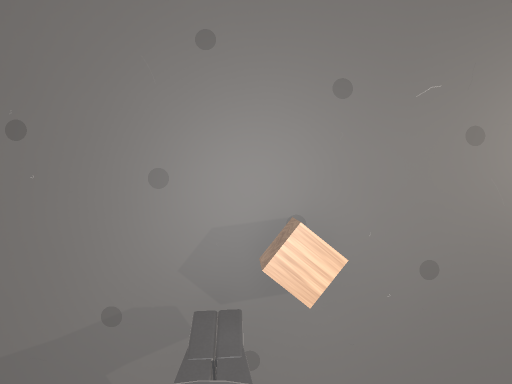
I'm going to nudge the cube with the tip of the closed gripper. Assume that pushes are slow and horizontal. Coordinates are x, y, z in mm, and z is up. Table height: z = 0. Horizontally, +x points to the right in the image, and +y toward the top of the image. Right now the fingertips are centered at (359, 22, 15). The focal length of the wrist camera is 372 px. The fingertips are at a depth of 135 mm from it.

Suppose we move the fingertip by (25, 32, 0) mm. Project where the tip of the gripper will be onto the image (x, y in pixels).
(286, 236)

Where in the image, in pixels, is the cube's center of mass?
(300, 259)

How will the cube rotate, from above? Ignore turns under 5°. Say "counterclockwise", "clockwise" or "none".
clockwise
